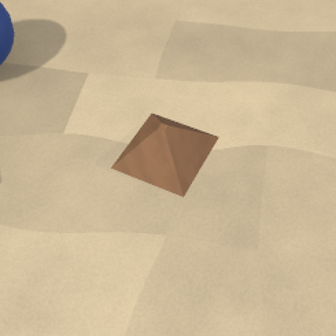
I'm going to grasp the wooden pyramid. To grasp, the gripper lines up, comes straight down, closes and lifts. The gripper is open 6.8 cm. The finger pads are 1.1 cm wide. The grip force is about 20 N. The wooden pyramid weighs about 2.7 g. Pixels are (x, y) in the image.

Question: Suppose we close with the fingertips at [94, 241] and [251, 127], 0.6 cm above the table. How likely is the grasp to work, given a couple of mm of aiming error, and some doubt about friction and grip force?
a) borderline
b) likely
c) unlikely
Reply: c
